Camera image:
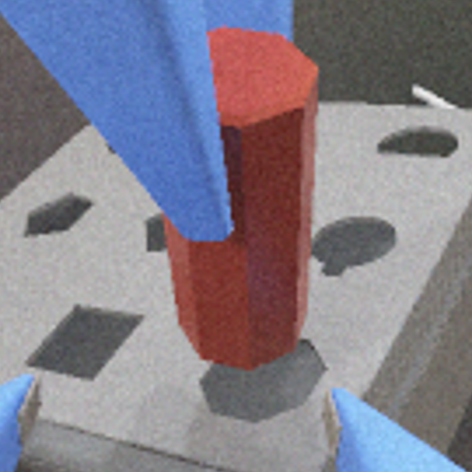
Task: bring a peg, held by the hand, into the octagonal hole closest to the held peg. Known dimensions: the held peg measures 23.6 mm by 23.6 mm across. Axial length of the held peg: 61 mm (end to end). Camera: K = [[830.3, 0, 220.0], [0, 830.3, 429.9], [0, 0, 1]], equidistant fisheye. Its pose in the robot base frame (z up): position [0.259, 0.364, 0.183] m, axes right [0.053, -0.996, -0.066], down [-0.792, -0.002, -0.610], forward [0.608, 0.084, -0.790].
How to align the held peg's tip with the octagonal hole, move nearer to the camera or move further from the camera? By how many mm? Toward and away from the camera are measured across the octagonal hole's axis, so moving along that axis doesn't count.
0 mm

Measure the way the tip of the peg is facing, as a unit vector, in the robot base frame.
[0.13, 0.02, -0.99]

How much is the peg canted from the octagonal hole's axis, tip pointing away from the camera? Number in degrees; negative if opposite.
15.8

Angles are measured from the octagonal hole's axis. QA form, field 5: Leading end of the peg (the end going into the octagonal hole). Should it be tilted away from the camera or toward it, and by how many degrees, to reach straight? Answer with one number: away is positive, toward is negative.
-15.8°

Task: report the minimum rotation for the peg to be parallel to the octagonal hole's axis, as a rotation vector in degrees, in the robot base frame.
[-13, 13, -1]

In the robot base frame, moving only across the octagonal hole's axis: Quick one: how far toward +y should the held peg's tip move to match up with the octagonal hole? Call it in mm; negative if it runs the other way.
0
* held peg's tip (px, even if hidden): [243, 321]
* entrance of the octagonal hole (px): [261, 375]
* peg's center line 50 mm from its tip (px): [234, 123]
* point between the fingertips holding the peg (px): [242, 184]
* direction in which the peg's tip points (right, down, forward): [0.05, 0.50, 0.86]

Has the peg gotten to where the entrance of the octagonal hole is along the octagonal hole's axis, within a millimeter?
no
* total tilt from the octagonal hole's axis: 18.2°
